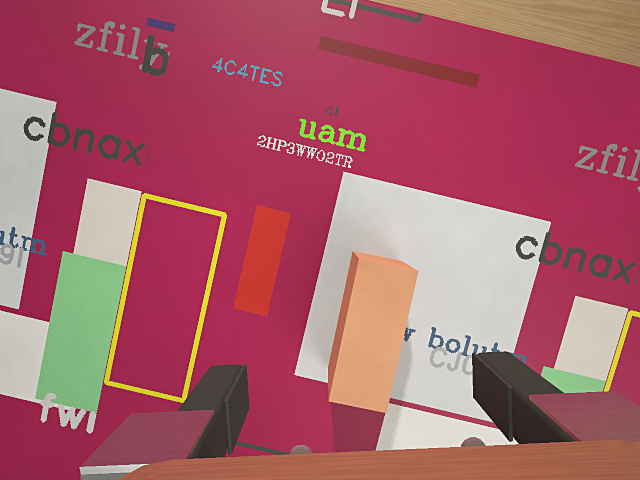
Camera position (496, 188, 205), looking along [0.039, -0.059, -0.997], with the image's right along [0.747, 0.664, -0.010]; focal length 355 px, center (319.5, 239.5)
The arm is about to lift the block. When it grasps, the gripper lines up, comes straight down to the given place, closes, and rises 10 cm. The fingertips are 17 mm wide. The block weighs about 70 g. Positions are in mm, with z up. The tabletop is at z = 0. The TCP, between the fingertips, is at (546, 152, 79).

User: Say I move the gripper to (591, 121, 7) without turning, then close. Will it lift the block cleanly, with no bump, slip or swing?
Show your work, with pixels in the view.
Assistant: Open fingertips: (298, 414) and (440, 407)
Their height above the table: 7 mm
Way in: clear.
Between the pads: nothing. They close 7 mm to the side of it.
Answer: No

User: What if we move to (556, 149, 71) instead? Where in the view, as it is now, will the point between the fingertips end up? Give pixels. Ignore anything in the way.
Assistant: (370, 393)

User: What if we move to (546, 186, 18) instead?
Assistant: (390, 281)

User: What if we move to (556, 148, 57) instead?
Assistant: (364, 376)

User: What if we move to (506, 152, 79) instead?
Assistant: (277, 308)

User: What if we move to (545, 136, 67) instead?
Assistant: (326, 393)

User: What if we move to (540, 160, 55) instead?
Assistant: (354, 331)

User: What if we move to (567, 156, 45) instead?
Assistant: (390, 369)

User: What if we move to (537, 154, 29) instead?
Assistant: (337, 319)
